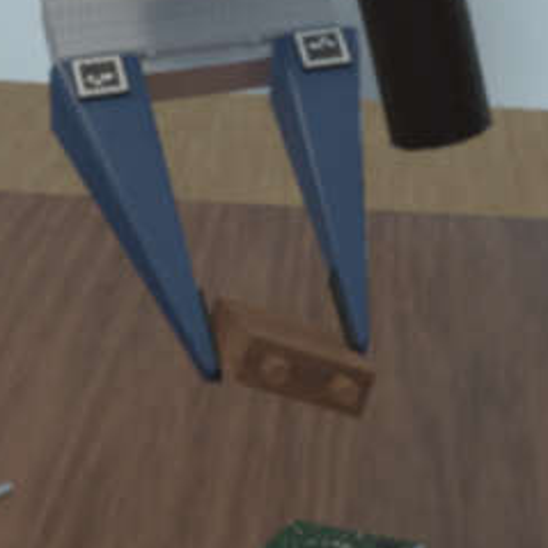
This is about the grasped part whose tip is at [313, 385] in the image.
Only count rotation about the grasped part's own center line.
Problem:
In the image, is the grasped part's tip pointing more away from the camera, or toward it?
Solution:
Toward
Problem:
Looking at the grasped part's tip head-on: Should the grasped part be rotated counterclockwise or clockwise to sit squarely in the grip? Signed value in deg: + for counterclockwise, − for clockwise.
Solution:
26
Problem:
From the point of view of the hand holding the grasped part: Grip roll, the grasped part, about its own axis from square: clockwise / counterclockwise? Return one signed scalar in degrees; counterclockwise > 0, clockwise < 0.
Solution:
26
